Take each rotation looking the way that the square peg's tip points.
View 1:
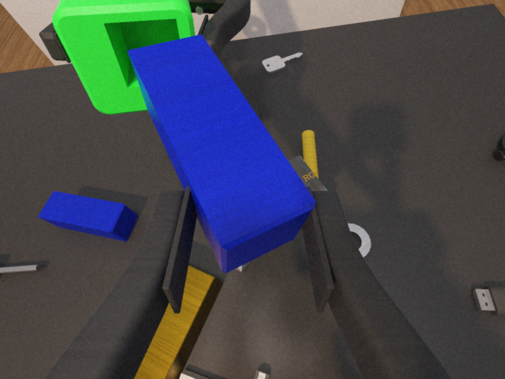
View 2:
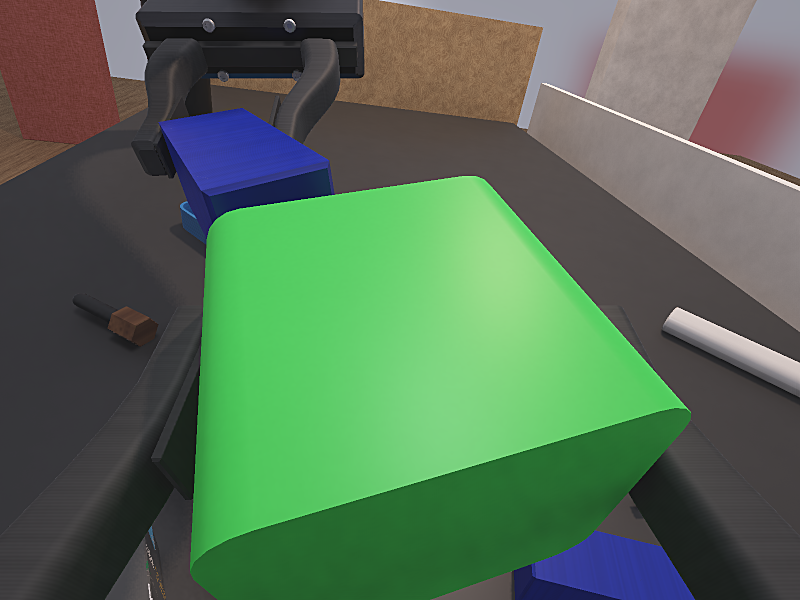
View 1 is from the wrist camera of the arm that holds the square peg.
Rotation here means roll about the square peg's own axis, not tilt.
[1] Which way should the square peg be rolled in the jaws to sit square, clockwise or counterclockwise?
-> counterclockwise
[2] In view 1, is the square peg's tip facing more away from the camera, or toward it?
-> away
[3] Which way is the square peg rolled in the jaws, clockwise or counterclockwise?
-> clockwise
